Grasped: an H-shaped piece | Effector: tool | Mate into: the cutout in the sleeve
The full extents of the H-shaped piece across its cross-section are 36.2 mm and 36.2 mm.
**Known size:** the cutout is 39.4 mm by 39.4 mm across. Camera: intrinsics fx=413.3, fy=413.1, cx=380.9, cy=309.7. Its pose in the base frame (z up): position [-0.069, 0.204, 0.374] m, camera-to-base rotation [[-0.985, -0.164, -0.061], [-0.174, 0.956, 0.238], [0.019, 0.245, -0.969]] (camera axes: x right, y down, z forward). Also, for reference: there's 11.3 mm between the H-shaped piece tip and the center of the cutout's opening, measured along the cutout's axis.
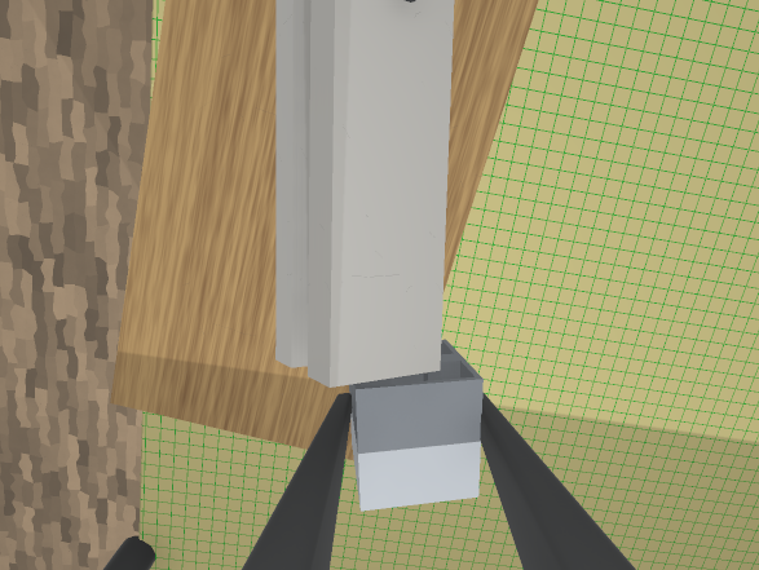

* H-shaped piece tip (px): (355, 365)
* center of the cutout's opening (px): (407, 360)
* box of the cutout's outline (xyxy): [353, 341, 474, 385]
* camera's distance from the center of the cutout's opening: 16.0 cm
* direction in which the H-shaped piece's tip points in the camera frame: [-0.02, 1.00, 0.09]
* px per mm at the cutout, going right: 2.6
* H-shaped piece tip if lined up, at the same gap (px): (407, 332)
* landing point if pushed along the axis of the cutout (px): (356, 399)
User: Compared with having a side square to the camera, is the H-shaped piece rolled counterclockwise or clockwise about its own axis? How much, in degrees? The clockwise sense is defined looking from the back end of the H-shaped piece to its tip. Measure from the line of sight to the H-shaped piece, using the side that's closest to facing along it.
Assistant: 31 degrees counterclockwise
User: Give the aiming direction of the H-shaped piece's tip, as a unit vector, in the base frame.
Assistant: [-0.15, 0.98, 0.15]
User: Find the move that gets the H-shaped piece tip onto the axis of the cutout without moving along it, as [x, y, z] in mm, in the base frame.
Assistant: [-18.0, -3.7, -31.3]
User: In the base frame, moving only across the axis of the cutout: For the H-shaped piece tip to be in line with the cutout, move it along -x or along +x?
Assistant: -x
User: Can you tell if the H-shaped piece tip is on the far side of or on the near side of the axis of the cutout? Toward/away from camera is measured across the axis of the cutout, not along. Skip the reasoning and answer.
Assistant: near side
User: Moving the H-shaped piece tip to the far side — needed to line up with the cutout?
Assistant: yes
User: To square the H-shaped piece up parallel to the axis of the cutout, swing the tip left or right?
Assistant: right
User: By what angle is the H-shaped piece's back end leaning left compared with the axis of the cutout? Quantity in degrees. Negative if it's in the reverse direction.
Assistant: -3
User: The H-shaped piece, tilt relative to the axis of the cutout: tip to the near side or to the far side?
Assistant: near side
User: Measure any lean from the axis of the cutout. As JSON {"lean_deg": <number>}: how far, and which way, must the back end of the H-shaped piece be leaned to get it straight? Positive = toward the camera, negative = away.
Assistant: {"lean_deg": 9}
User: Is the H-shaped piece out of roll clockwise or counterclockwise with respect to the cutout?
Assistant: counterclockwise
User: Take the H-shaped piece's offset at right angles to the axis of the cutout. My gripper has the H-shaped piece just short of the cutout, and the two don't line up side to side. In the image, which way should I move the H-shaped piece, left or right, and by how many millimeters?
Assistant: Right, 18 mm
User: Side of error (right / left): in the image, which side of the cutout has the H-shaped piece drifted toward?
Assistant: Left
